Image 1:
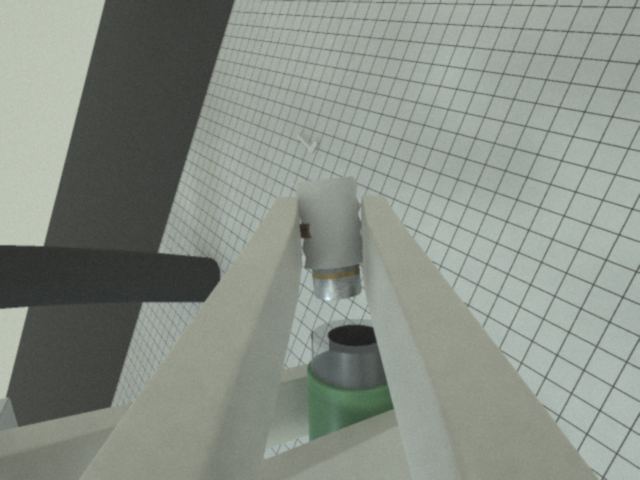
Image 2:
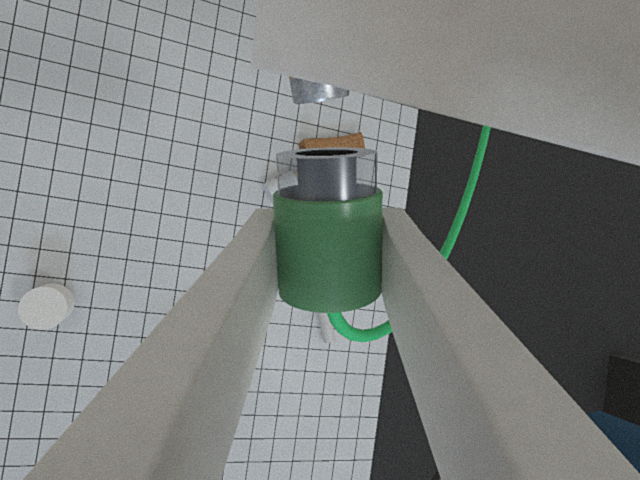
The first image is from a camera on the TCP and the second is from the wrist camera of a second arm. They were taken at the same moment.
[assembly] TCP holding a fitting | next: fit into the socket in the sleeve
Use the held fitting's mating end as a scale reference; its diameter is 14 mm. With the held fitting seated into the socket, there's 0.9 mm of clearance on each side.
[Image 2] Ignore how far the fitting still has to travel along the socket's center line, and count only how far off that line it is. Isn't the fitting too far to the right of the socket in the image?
No
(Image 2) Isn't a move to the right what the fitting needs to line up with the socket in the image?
Yes
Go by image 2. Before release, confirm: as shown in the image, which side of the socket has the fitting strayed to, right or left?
Left
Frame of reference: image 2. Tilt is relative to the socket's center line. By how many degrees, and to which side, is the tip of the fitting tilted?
7° to the right
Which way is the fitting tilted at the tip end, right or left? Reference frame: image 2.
Right
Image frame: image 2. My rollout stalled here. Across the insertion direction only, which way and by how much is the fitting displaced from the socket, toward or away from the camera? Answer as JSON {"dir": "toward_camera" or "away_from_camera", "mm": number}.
{"dir": "toward_camera", "mm": 5}
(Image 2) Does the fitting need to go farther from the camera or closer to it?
Farther from the camera, by 5 mm.
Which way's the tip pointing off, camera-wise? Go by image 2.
Away from the camera.
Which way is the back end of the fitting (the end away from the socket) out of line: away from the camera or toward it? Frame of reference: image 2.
Toward it
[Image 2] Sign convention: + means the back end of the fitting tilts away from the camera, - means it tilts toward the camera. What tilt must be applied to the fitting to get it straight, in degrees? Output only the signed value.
+3
